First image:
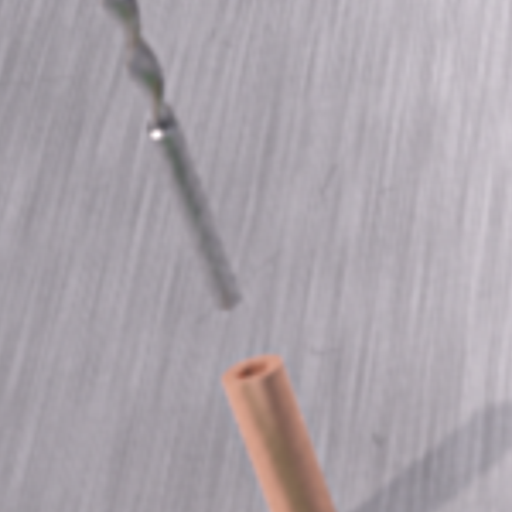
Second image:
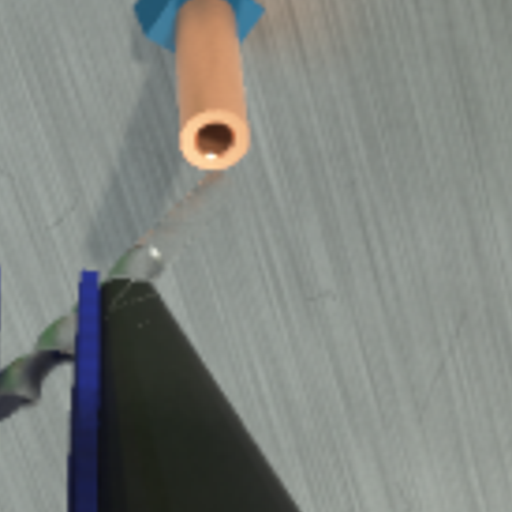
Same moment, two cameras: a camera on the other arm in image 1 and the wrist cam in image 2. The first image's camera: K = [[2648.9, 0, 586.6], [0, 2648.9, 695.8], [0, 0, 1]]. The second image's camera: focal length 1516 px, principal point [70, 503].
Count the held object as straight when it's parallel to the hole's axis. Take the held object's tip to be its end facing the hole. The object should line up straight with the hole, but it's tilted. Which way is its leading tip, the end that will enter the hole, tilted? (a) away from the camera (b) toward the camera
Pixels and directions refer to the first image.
a
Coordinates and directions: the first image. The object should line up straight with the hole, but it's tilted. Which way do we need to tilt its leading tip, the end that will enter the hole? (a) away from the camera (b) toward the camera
b
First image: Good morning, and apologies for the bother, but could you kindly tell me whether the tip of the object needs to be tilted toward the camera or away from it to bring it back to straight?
Toward
